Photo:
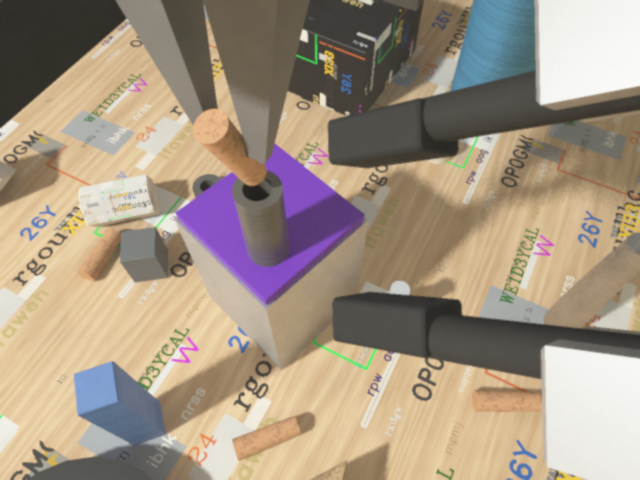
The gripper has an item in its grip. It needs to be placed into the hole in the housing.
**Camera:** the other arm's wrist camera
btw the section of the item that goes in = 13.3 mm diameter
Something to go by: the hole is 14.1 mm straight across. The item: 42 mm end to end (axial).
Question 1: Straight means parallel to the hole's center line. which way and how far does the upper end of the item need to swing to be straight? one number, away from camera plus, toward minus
+11.7°

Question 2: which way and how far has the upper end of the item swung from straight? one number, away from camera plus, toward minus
-11.7°

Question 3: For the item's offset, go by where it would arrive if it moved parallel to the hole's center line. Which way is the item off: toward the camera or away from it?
Away from the camera, 1.7 mm.

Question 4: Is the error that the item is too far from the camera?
Yes

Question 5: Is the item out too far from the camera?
Yes

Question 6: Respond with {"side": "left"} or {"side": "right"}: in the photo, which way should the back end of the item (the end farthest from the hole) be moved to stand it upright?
{"side": "right"}

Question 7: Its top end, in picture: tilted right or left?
left
